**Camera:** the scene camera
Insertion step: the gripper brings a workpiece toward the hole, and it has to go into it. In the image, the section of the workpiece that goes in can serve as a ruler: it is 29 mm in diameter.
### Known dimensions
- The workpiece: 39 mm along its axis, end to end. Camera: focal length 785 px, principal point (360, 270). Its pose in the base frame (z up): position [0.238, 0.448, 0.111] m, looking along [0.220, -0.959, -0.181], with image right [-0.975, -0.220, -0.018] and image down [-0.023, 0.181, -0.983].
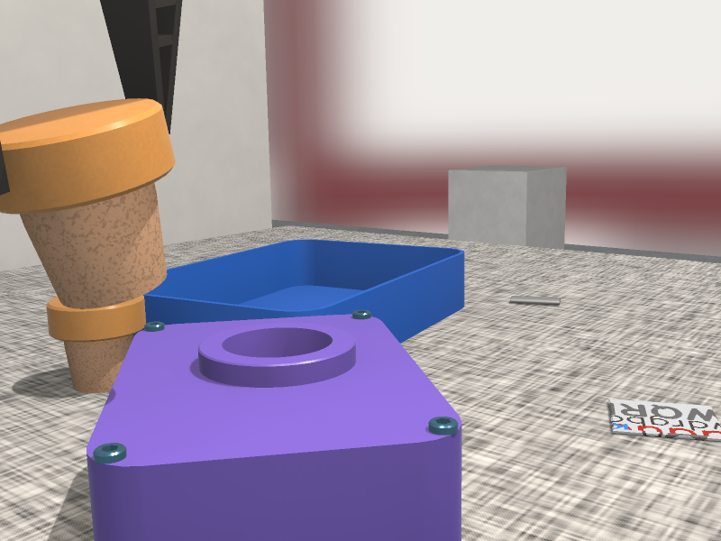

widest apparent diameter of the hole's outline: 111 px
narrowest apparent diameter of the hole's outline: 29 px
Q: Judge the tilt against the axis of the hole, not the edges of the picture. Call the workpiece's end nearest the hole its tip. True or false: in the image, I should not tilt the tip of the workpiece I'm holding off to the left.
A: False
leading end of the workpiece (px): (114, 285)
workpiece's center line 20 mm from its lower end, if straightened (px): (107, 198)
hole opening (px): (277, 341)
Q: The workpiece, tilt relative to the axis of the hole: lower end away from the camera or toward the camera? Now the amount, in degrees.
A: away, 10 deg
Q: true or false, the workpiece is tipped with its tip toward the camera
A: false
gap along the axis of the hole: 21.5 mm
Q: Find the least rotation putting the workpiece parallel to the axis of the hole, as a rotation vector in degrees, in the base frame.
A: [14, -5, 0]
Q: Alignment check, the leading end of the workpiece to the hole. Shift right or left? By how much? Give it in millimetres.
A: right, 39.1 mm
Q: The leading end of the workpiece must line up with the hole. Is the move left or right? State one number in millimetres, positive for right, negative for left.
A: 39.1
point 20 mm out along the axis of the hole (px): (274, 268)
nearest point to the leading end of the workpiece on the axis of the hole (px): (274, 262)
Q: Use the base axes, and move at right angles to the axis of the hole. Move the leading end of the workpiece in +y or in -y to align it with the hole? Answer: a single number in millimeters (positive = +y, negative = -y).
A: -33.5
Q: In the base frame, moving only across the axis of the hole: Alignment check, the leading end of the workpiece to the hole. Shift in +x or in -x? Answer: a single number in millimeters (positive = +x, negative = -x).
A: -27.6
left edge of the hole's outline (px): (221, 345)
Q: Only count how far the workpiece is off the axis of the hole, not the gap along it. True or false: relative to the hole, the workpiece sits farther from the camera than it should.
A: False
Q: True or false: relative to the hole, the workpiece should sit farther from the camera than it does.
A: True
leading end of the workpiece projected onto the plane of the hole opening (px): (120, 374)
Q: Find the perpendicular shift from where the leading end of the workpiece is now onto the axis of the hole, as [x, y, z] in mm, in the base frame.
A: [-27.6, -33.5, 0.0]
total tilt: 14 deg
